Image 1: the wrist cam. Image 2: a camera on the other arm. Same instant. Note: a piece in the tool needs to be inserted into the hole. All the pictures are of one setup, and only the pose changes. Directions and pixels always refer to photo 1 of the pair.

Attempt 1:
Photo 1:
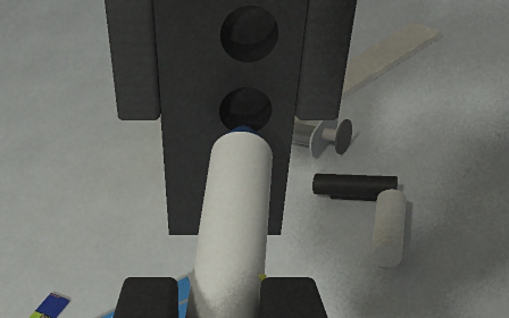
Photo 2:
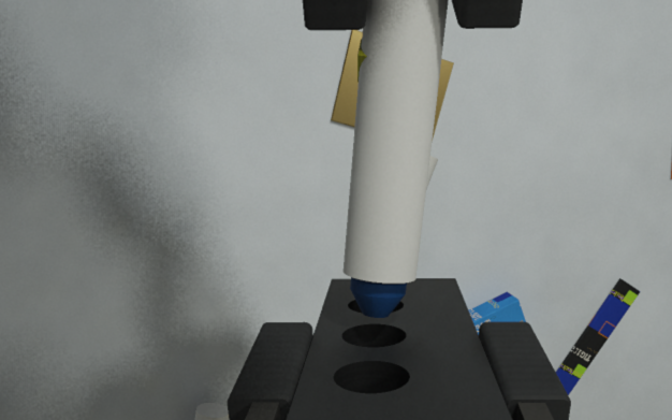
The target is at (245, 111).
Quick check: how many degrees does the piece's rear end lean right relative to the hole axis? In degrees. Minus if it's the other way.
-6

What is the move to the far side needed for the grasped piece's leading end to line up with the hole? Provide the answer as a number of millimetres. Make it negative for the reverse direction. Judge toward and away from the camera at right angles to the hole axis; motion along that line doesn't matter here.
-5.0

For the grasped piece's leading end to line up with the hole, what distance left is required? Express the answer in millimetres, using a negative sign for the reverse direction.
-0.7
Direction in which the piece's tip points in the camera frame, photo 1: [0.11, -0.80, 0.59]

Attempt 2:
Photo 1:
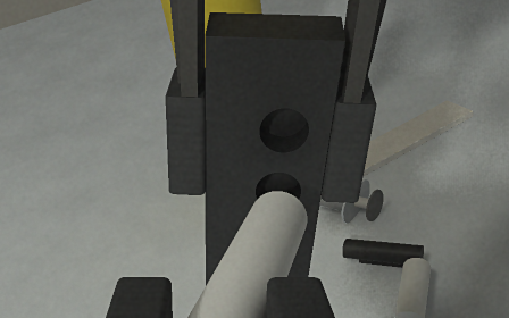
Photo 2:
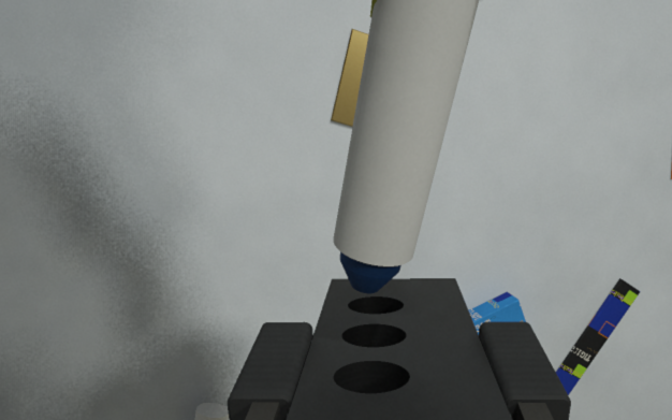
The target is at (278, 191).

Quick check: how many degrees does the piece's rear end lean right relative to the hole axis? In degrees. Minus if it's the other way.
-11

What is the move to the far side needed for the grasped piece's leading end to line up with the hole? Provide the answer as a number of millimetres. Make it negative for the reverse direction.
3.5

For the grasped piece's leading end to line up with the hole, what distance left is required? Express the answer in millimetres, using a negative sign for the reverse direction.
1.9
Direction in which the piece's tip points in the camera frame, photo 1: [0.29, -0.52, 0.81]

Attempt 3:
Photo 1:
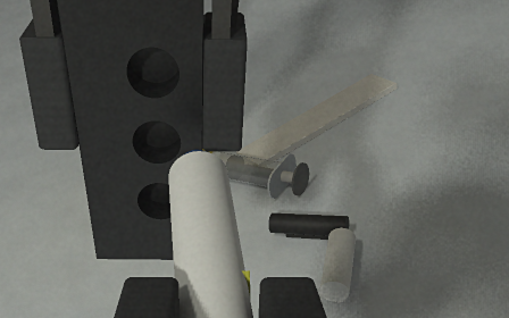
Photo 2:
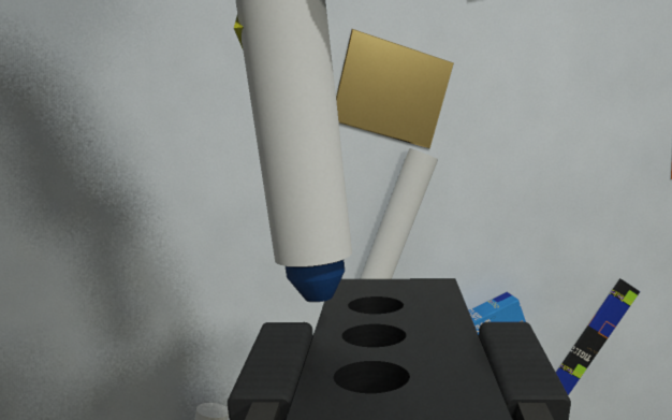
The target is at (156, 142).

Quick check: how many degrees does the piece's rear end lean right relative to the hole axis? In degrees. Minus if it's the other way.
5

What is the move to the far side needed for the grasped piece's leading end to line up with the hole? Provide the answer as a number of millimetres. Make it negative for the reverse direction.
1.3

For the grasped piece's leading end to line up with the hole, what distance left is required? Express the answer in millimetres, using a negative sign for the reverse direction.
11.1
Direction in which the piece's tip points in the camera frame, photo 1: [-0.08, -0.72, 0.69]
